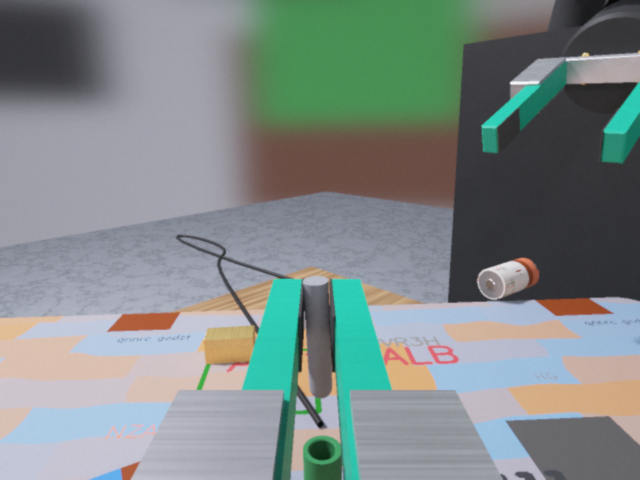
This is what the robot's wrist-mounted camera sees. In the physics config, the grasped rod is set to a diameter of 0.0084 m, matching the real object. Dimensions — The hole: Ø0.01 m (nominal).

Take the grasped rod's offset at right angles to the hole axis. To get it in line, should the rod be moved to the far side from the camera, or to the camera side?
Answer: To the camera side, 1.4 mm.
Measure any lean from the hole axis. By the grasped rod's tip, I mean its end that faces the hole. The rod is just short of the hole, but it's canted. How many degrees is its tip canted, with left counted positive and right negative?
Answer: -2°
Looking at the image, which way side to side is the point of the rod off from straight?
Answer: Right
